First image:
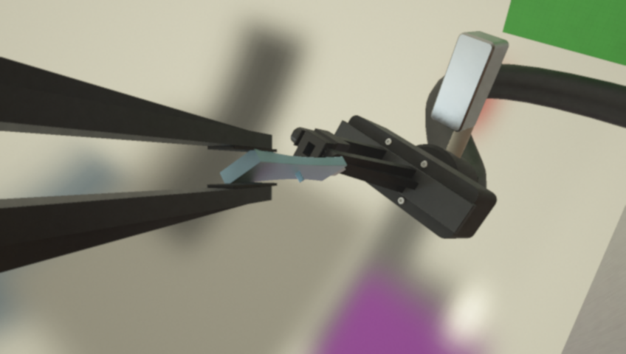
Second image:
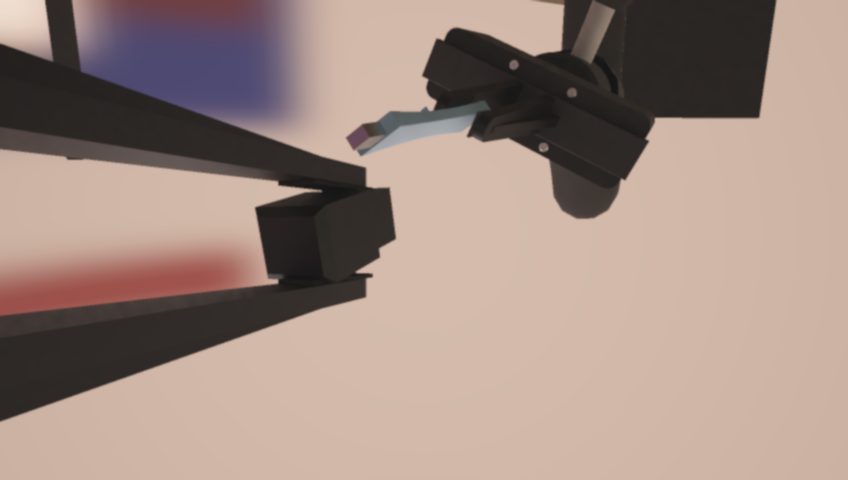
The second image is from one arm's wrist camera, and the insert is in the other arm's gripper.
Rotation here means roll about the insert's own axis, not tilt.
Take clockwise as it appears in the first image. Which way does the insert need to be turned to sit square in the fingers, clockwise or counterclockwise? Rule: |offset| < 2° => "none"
clockwise
